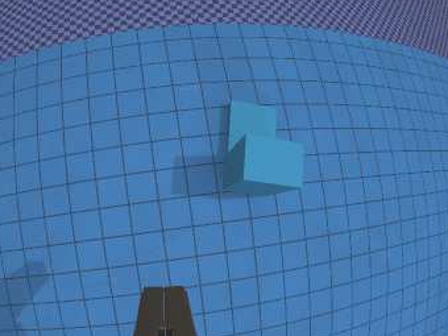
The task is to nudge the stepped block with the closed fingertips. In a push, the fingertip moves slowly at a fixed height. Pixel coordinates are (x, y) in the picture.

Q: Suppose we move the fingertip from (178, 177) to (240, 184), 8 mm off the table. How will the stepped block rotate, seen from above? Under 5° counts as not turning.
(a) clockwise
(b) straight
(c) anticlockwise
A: c

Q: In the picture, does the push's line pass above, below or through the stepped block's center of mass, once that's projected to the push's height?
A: Below it

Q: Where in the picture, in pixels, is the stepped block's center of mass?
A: (257, 160)
